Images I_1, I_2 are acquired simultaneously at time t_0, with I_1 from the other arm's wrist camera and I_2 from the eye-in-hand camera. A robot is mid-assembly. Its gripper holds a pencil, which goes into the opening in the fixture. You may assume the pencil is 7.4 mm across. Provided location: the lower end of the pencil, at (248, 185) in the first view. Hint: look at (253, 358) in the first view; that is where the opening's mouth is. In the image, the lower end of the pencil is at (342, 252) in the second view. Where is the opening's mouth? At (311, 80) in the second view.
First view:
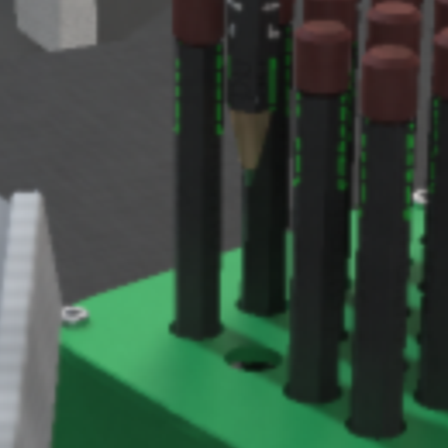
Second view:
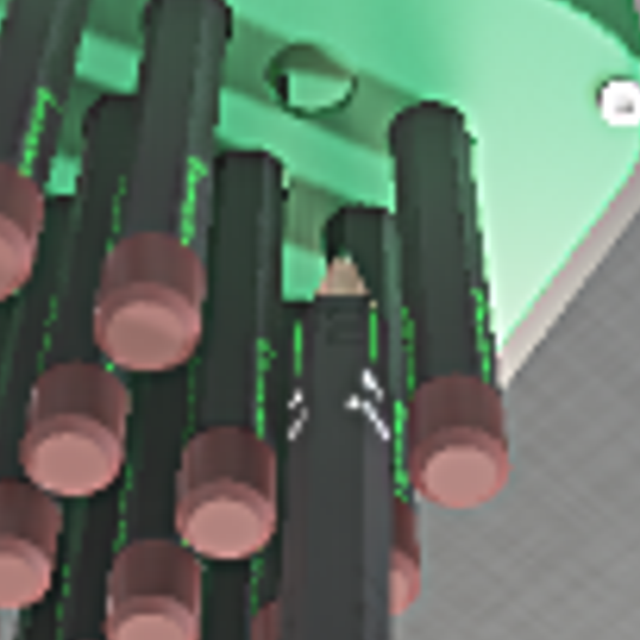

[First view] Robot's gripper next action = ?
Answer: Move the pencil 1.1 mm to the right and 4.7 mm nearer to the camera. Then slide it straight in.
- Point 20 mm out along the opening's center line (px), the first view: (255, 229)
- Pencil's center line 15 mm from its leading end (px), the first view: (251, 84)
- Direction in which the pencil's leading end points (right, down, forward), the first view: [-0.04, 0.91, 0.40]
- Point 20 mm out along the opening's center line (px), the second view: (309, 183)
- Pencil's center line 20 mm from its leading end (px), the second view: (340, 384)
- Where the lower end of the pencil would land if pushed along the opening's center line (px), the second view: (340, 119)
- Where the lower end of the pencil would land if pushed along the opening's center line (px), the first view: (245, 343)
